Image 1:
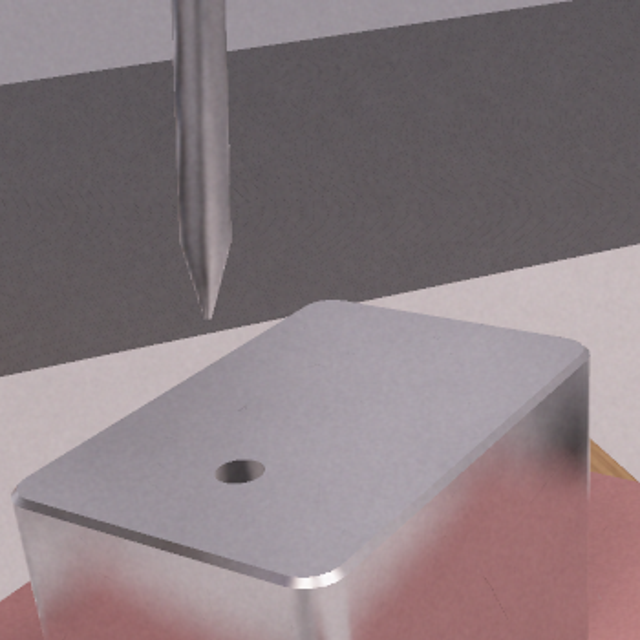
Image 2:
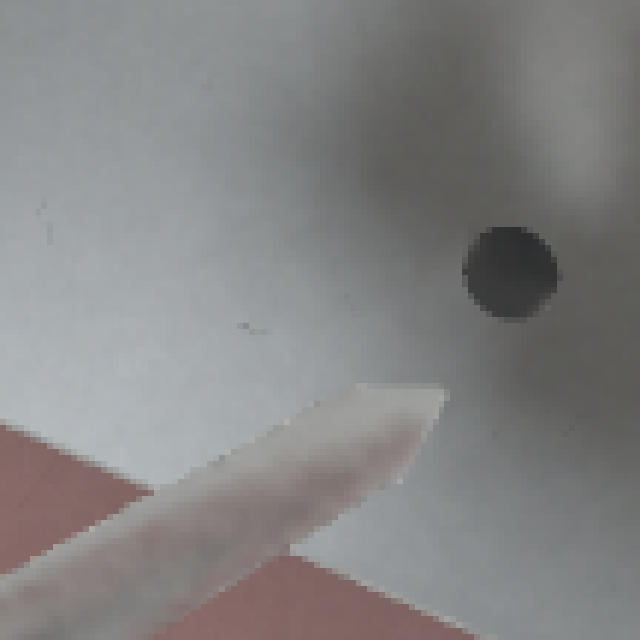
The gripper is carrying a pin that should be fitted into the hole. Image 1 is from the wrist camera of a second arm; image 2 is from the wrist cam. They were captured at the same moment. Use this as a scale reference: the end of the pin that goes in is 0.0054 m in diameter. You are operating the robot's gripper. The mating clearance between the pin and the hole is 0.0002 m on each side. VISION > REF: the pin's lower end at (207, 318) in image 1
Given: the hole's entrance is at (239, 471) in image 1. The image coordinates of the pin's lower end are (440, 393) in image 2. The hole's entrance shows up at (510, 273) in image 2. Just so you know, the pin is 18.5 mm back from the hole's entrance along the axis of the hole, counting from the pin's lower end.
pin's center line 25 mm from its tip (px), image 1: (200, 69)
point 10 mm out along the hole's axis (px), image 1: (228, 390)
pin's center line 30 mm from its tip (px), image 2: (129, 576)
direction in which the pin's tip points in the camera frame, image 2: [0.45, -0.24, 0.86]
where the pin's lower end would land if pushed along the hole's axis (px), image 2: (514, 292)
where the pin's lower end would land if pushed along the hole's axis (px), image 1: (229, 472)

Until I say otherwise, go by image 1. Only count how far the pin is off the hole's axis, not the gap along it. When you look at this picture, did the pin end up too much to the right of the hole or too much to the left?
left

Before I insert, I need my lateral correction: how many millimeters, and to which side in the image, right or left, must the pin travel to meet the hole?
1 mm, right

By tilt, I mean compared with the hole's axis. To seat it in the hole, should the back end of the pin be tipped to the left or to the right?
left

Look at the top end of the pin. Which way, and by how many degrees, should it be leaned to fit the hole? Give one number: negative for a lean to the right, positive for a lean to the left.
+6°

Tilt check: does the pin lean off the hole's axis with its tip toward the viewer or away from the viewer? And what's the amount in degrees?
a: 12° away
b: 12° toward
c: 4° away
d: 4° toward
b

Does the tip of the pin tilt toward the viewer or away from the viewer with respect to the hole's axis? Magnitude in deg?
toward, 12°

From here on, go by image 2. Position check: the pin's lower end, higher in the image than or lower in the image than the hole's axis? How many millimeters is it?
lower, 1 mm

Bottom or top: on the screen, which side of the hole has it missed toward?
bottom
